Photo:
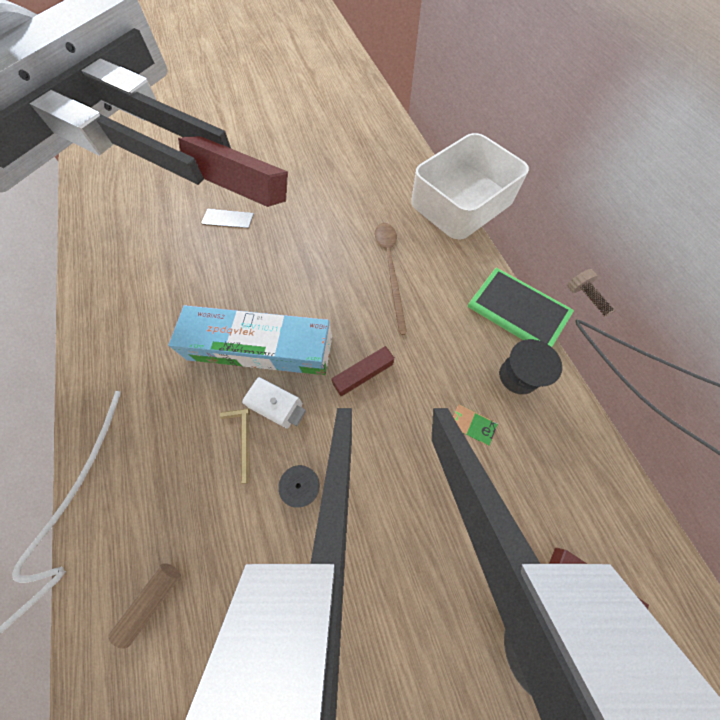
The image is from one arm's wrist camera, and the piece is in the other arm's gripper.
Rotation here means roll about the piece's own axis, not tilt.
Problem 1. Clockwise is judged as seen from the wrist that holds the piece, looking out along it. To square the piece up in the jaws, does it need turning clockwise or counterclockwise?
Clockwise
